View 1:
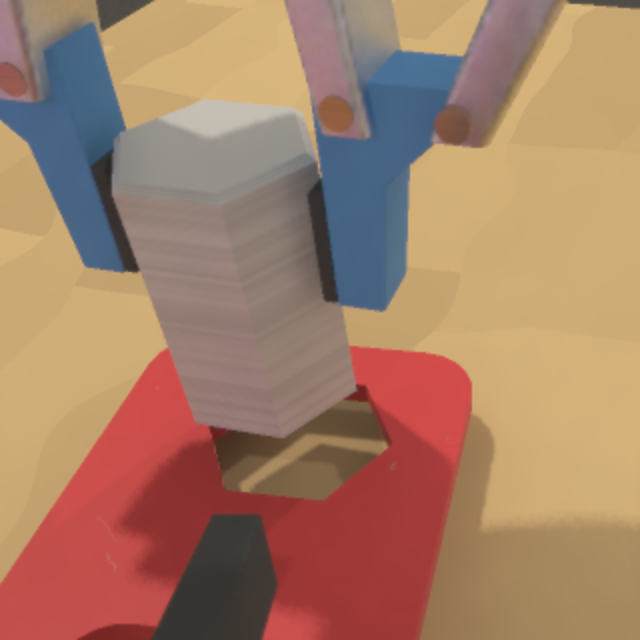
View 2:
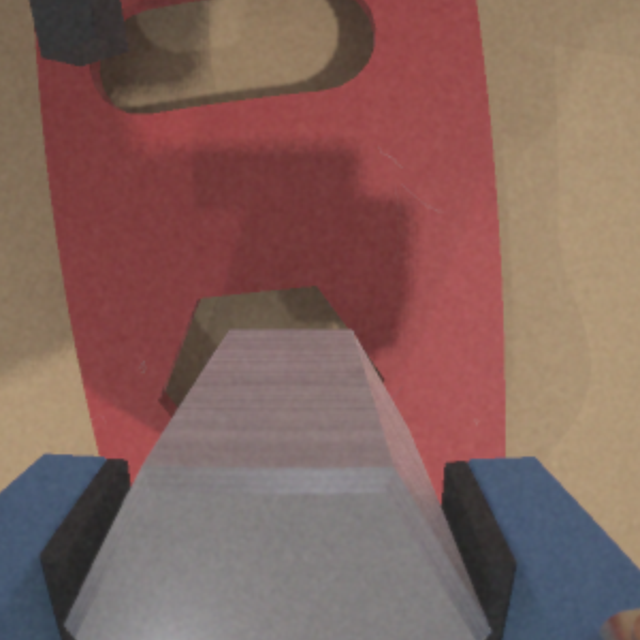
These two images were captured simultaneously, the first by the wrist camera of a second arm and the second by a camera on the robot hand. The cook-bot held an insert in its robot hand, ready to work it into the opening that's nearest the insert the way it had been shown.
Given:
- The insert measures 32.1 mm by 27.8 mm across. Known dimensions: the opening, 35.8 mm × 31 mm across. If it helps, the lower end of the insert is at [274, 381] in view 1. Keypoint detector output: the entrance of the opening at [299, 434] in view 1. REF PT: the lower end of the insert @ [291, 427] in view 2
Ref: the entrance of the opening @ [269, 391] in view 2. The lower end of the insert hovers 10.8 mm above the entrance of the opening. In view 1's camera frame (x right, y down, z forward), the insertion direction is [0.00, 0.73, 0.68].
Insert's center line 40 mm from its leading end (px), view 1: [221, 182]
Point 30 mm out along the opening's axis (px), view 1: [272, 302]
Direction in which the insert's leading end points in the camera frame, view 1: [0.02, 0.71, 0.71]
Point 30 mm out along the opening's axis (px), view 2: [248, 480]
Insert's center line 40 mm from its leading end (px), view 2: [276, 599]
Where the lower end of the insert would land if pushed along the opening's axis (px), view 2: [294, 400]
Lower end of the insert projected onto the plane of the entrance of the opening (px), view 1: [283, 425]
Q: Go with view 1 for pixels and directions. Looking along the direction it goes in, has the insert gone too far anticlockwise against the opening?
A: No
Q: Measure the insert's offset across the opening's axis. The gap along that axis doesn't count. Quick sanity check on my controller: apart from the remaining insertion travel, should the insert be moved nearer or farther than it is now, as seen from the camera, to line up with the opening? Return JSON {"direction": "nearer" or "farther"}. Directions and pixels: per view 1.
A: {"direction": "nearer"}
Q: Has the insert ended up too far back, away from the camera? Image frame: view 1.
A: Yes
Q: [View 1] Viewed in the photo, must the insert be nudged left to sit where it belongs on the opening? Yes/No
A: No
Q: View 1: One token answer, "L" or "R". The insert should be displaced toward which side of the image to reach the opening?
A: R
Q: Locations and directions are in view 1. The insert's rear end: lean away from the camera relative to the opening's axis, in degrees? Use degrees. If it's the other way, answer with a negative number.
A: -1
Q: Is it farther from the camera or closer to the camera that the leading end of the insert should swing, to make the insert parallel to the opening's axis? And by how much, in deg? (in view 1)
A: Closer, 1°
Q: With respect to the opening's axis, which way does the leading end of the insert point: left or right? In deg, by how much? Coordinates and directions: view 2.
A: 0°
